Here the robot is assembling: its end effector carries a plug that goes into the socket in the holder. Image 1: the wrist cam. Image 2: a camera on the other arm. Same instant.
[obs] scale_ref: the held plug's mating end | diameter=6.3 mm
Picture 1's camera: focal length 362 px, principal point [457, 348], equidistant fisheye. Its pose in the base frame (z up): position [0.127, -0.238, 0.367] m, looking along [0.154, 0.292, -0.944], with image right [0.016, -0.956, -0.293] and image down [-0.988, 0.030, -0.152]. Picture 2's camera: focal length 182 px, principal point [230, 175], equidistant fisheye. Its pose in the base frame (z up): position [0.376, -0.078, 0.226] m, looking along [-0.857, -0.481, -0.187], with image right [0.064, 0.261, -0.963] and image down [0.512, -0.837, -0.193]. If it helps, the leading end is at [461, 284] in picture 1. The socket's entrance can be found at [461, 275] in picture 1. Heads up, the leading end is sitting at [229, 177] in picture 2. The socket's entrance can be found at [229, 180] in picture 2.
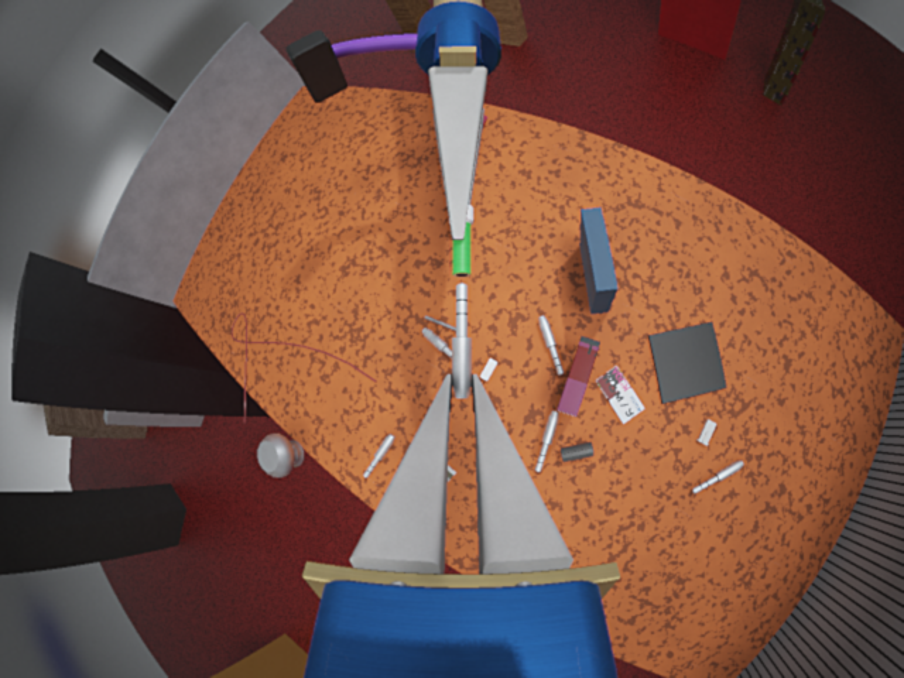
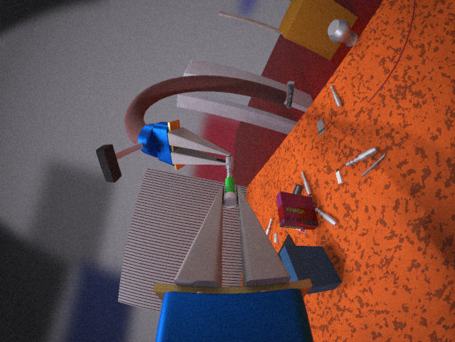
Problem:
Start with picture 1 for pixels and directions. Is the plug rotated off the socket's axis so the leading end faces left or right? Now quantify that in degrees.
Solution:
0°
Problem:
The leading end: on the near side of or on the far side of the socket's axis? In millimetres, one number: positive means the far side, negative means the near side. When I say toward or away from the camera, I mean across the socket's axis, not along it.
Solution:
0.0
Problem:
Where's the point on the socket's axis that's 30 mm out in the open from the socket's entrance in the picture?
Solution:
[461, 328]
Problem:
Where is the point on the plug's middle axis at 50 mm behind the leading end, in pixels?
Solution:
[462, 375]
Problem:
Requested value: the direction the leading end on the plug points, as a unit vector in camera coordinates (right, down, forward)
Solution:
[0.00, -0.99, 0.11]
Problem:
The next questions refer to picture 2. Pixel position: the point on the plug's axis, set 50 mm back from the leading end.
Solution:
[229, 159]
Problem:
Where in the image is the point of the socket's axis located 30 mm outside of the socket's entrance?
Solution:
[229, 168]
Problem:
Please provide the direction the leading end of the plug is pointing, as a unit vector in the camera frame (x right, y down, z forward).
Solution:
[0.01, 0.50, -0.86]
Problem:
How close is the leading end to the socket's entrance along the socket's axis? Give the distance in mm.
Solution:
5.6 mm
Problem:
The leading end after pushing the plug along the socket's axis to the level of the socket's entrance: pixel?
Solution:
[229, 180]
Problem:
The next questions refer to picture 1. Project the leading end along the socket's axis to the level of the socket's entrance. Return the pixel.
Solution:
[461, 275]
